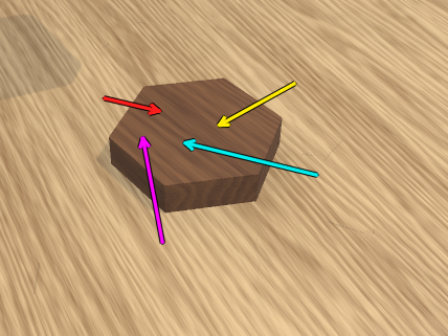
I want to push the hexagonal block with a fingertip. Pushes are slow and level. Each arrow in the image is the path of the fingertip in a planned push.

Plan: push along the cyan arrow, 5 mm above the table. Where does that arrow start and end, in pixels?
From (316, 174) to (185, 142)

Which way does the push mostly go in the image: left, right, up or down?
left

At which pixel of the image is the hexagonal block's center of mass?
(196, 140)

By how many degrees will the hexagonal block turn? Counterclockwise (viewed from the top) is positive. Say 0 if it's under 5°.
0
